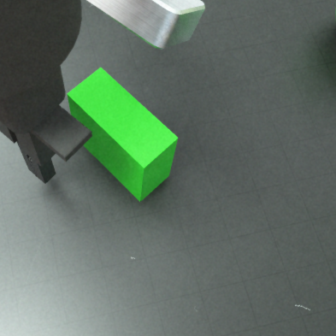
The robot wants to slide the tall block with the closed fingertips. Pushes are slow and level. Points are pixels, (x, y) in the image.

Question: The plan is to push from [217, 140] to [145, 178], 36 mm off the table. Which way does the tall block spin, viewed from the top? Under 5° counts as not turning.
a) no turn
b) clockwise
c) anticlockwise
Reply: b
